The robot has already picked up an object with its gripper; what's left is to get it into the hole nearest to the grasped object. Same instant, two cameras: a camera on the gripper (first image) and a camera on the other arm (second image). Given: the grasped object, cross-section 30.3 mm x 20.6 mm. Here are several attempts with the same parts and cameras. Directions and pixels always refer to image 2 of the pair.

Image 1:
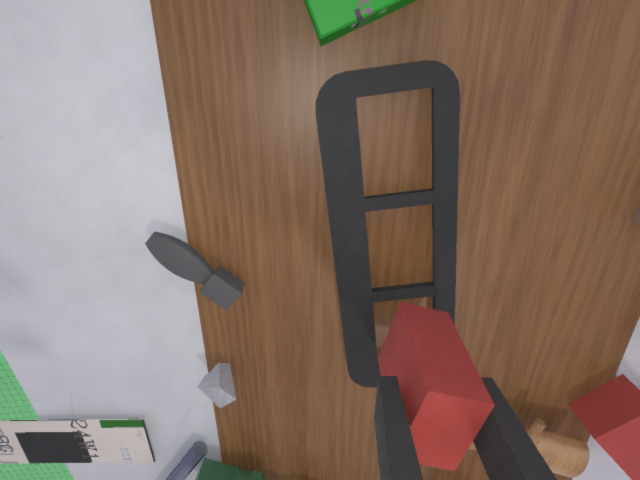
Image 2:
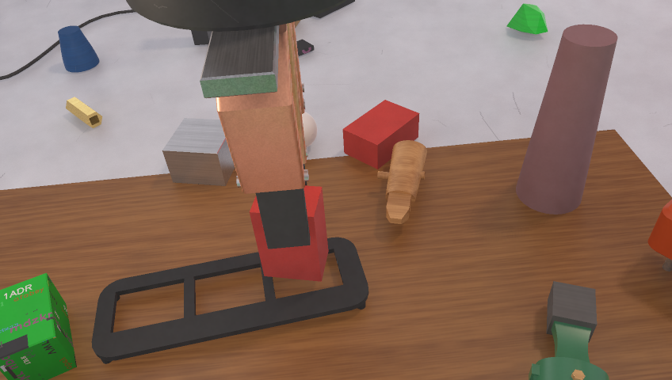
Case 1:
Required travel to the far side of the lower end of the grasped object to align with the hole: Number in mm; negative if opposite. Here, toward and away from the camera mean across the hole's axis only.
-1.3
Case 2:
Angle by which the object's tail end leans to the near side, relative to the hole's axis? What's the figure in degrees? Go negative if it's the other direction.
2
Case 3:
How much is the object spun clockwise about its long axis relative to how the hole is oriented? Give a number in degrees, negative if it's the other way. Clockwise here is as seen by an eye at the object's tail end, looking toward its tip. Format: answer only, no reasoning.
21
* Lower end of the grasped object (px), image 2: (296, 263)

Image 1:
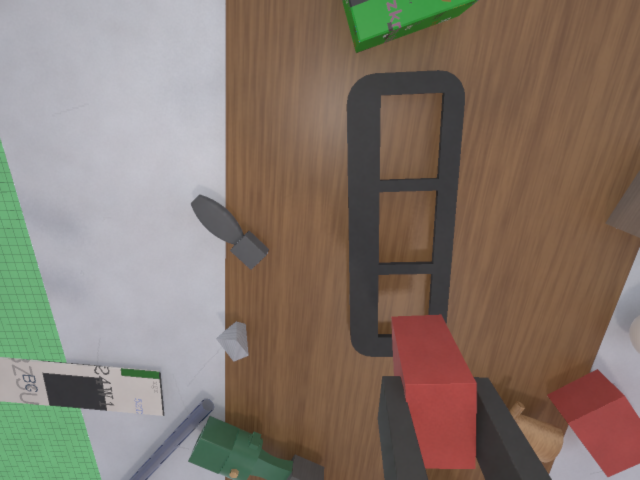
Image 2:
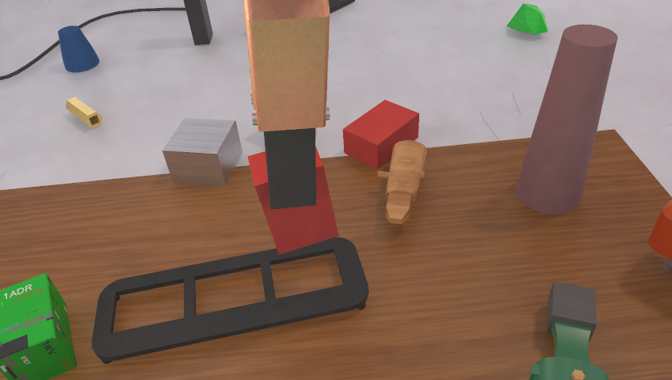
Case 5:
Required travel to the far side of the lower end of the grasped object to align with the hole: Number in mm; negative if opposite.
-0.3
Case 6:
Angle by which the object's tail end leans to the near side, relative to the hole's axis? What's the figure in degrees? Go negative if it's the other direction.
3
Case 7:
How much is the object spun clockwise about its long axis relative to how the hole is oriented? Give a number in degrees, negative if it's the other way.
-3
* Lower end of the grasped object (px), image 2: (304, 230)
